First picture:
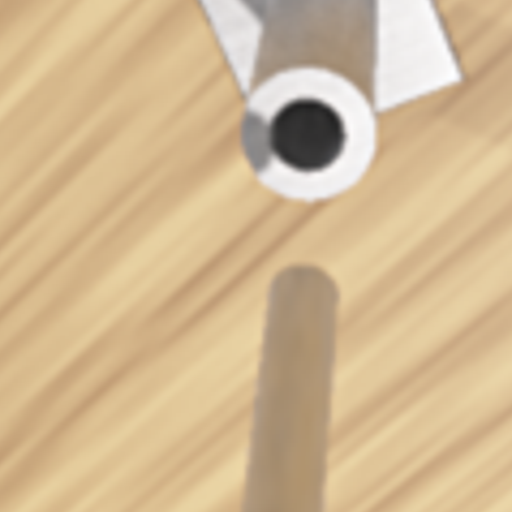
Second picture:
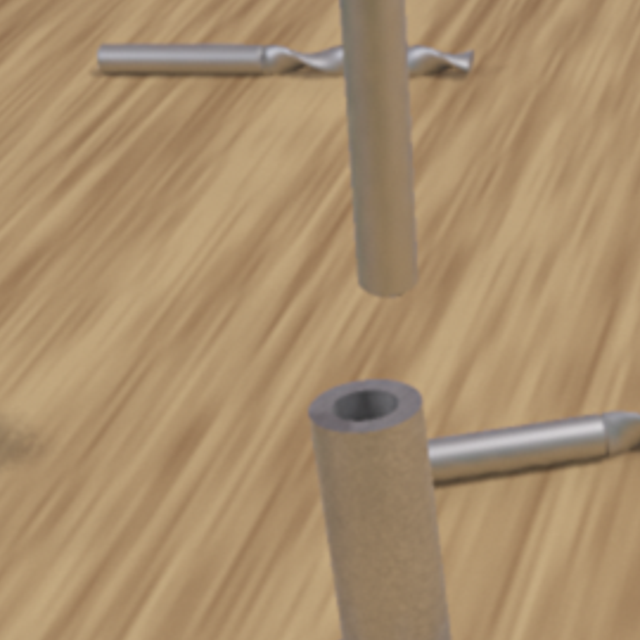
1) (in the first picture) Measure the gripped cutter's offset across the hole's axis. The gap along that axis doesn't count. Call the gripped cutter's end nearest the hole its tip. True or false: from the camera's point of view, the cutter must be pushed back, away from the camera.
False

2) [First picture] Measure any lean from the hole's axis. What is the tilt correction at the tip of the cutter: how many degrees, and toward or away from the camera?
8° away from the camera

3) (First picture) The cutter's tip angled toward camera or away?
toward

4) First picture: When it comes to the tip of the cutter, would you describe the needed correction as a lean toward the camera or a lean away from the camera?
Away

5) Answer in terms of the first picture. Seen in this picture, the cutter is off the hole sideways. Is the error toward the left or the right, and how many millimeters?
Toward the right, 1.2 mm

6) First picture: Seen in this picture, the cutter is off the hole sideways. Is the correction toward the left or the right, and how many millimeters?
Toward the left, 1.2 mm

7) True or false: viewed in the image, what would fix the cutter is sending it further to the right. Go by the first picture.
False
